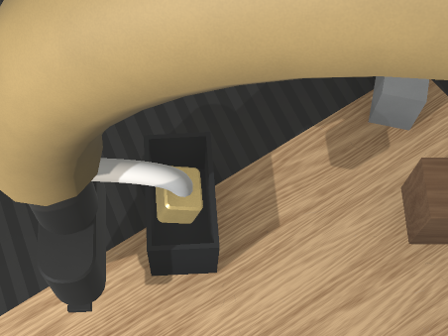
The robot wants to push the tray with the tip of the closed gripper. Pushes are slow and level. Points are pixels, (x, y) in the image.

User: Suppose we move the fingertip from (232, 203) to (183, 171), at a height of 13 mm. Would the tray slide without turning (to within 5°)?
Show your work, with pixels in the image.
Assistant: In the image, it goes mostly left.
The center of mass is at (180, 207). Projected to the push's height, it's at (180, 213).
The push's line passes above the center of mass.
Pushing left, above the center of mass, turns it counterclockwise.
Answer: No
